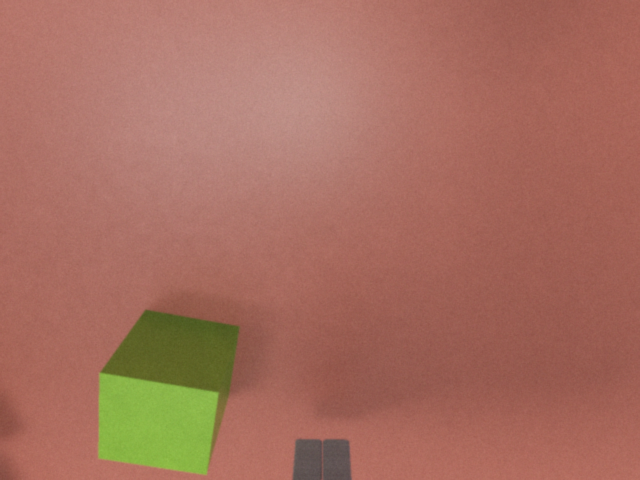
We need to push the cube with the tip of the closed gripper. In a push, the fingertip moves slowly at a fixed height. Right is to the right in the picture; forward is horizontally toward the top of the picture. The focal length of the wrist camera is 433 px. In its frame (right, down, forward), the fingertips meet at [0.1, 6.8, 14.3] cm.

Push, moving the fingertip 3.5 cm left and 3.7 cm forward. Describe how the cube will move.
It slides, and turns counterclockwise by about 35° (seen from above).
